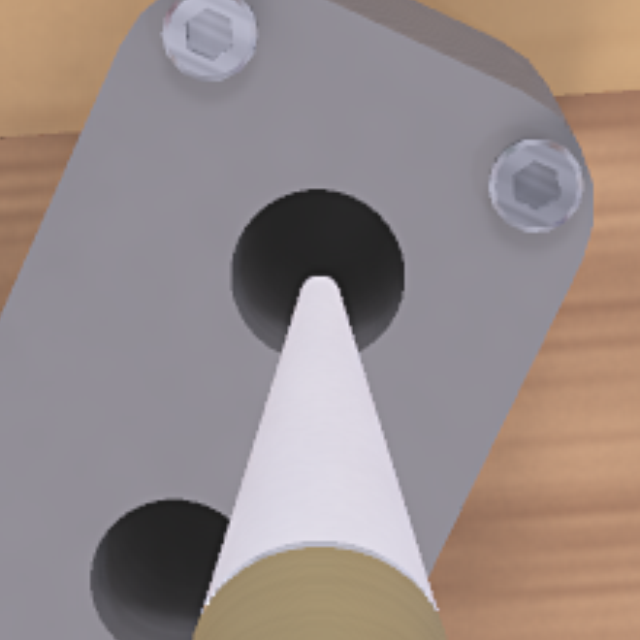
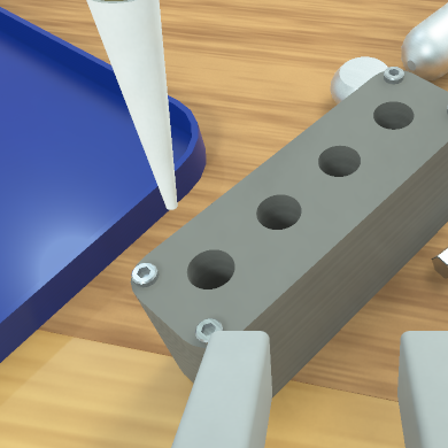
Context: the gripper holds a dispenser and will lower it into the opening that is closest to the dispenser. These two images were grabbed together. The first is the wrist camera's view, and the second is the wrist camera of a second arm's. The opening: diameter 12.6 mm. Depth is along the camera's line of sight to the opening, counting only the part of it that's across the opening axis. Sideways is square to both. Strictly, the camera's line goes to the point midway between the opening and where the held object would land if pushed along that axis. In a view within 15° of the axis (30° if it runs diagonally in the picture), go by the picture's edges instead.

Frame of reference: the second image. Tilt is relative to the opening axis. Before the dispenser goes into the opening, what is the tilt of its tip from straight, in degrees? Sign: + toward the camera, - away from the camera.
+11°
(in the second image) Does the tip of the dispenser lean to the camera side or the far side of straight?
It leans to the camera side, by 11°.
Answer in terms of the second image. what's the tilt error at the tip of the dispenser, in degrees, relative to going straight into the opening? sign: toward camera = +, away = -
+11°
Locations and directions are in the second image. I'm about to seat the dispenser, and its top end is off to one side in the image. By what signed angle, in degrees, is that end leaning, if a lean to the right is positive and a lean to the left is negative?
7°
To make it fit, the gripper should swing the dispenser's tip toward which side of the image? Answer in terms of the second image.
Right
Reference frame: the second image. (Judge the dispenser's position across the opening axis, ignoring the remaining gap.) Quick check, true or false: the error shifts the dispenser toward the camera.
True
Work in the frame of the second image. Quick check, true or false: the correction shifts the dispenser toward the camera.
False
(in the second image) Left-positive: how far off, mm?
3 mm
